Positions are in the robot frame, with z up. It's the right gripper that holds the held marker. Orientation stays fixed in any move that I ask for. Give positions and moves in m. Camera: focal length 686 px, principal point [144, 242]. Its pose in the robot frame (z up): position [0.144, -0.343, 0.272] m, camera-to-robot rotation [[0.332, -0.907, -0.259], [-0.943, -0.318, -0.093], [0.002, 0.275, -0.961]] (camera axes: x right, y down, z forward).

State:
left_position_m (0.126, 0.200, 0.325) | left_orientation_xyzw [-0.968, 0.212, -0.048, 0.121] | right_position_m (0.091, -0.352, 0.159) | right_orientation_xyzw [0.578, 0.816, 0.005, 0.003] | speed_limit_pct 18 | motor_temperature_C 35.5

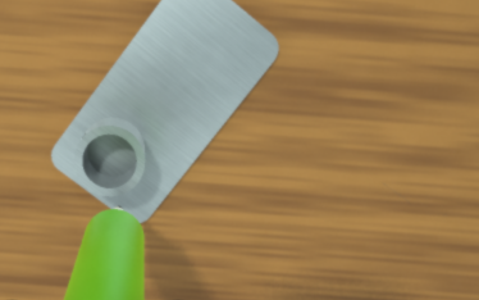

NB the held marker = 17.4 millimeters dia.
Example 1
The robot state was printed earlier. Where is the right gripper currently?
(0.091, -0.352, 0.159)

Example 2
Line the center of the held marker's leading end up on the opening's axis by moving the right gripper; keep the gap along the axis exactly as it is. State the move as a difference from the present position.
(0.013, 0.008, 0.000)
